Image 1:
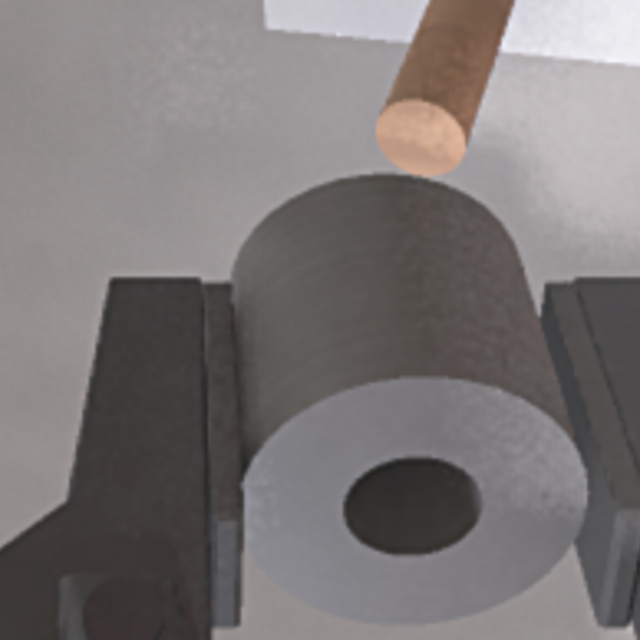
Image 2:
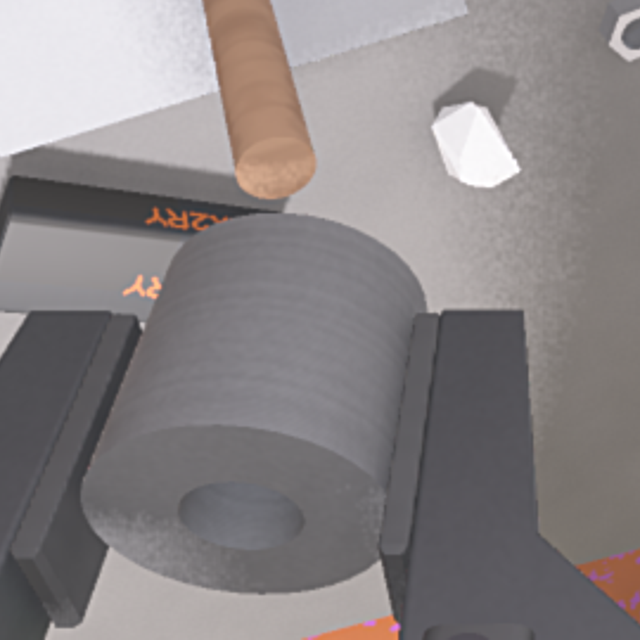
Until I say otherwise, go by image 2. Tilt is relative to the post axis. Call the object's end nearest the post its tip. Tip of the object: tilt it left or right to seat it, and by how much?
Left by 21°

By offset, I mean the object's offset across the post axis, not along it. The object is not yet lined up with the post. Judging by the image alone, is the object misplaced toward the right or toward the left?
Toward the left
